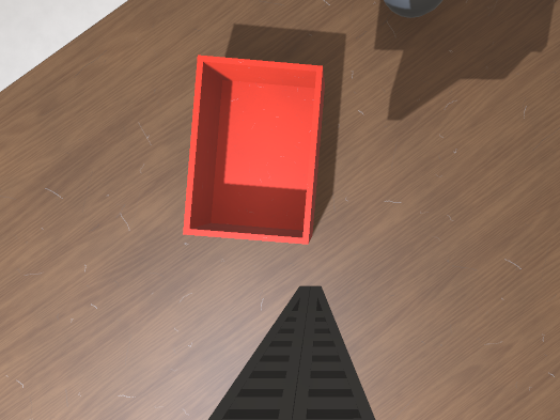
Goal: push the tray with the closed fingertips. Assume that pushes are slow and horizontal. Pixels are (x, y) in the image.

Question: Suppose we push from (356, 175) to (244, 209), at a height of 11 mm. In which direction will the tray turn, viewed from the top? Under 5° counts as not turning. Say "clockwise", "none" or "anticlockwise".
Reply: clockwise
